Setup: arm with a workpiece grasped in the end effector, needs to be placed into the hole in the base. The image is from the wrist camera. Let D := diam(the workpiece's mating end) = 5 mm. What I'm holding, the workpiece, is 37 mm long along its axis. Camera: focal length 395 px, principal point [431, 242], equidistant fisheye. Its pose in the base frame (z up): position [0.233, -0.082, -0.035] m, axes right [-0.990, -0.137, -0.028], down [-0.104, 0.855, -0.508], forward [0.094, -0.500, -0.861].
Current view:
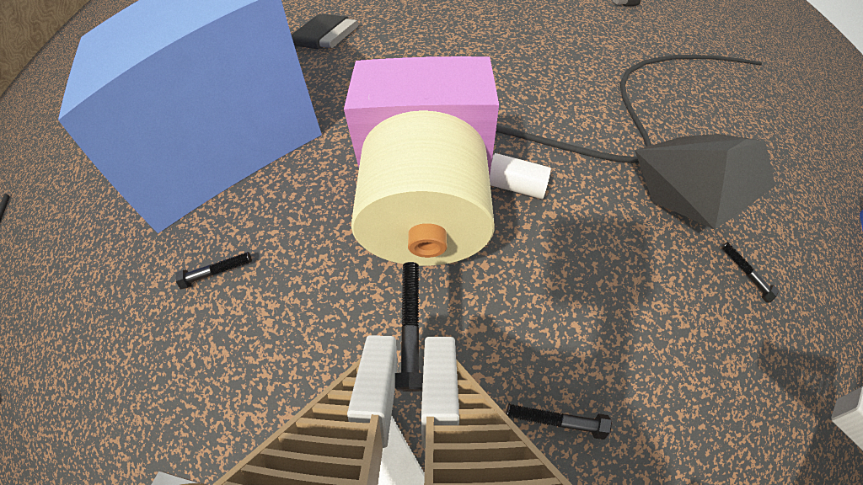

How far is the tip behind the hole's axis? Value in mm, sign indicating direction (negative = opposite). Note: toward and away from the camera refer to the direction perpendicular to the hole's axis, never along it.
-1.2
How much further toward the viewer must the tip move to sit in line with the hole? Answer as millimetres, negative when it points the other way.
-1.2
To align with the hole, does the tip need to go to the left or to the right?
right
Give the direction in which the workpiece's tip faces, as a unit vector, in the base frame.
[0.15, -0.99, 0.06]
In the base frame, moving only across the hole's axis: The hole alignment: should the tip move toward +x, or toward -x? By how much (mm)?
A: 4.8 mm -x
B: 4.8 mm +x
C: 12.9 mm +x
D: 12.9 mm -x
A
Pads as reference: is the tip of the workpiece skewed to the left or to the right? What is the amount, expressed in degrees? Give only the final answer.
1 degree left
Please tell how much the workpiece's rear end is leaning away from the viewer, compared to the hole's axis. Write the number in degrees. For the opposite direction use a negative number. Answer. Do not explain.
3
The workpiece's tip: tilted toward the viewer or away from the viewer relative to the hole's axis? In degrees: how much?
3 degrees toward
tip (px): [410, 264]
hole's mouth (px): [427, 248]
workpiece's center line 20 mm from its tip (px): [410, 330]
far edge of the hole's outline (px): [427, 253]
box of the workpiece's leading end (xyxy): [402, 261, 418, 268]
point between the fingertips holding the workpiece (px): [410, 353]
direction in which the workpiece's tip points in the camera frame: [-0.01, -0.89, 0.46]
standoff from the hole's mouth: 6.3 mm
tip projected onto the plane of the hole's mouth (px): [411, 246]
